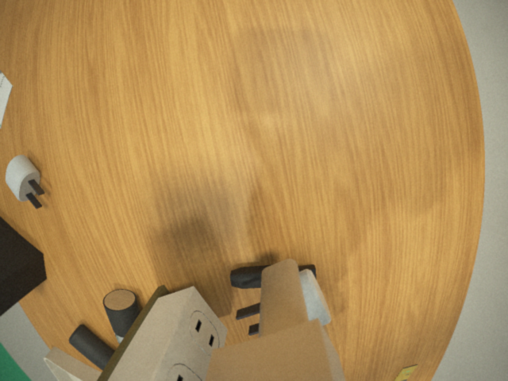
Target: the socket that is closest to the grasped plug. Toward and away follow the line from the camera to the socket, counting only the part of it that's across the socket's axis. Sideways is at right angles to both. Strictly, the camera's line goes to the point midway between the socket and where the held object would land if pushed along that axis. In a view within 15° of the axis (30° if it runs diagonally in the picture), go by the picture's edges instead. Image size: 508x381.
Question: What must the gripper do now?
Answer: It's lined up and straight, so slide it straight in.

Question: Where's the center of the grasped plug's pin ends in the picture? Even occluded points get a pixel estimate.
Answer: (242, 323)

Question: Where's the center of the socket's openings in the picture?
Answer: (205, 333)

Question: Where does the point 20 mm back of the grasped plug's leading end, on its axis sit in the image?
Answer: (279, 311)

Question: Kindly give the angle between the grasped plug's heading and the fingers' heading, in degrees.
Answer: 89.5

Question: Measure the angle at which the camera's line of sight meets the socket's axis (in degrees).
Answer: 57.2

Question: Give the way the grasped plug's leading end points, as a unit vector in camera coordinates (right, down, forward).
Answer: [-0.89, 0.43, 0.13]

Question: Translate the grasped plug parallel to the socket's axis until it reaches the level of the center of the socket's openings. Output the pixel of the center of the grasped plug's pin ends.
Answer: (205, 333)
